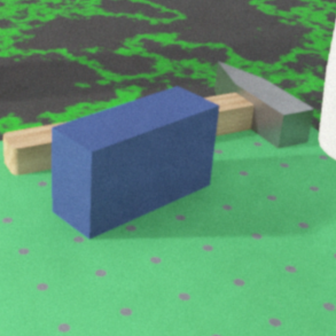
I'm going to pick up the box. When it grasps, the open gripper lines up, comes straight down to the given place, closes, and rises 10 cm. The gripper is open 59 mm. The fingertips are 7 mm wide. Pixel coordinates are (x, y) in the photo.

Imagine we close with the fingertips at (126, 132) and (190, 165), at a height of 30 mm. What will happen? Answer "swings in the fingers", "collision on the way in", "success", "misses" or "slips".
success
